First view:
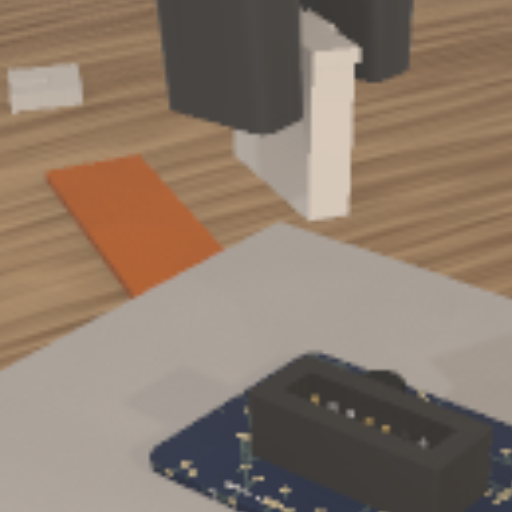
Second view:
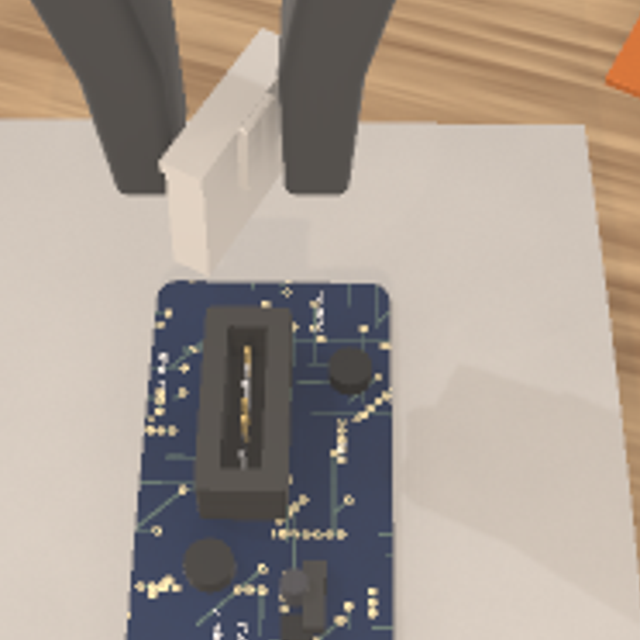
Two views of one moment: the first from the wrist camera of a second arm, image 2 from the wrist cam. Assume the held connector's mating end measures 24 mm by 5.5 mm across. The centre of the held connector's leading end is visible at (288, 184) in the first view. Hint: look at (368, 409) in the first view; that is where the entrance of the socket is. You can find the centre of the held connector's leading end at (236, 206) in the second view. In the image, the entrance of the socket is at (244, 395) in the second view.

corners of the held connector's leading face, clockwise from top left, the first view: (233, 155), (271, 150), (348, 216), (308, 223)
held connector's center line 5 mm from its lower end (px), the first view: (289, 148)
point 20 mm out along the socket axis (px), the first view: (369, 275)
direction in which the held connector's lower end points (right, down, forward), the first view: [-0.03, 0.82, 0.57]
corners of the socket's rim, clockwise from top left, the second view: (228, 325), (267, 326), (261, 469), (219, 468)
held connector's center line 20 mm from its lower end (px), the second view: (233, 112)
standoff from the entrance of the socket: 29.3 mm
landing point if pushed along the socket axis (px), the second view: (246, 323)
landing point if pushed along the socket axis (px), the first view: (291, 380)
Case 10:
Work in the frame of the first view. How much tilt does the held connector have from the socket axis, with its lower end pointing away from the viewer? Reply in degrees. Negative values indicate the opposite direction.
-1
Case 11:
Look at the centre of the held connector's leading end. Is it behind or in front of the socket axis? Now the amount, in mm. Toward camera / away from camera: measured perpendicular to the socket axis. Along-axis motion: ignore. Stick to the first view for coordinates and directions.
behind, 7.7 mm
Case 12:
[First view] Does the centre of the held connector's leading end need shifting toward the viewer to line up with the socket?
yes
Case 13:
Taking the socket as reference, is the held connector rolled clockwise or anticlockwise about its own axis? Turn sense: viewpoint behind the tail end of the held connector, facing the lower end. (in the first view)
clockwise
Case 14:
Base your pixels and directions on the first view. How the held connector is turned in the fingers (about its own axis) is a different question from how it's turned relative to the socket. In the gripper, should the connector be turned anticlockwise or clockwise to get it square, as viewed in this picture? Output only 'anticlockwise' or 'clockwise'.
anticlockwise
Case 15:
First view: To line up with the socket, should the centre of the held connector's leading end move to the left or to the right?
right
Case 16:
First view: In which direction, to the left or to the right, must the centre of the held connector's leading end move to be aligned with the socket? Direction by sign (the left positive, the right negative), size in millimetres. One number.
-10.4
